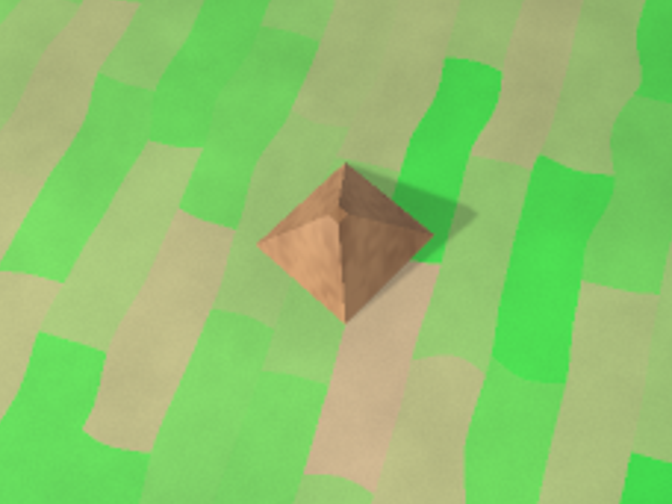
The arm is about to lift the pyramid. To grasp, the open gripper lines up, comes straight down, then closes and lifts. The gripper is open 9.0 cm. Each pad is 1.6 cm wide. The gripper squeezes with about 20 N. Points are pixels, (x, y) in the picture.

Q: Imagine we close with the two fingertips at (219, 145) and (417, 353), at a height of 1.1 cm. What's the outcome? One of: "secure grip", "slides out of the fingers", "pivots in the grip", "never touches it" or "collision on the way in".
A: slides out of the fingers
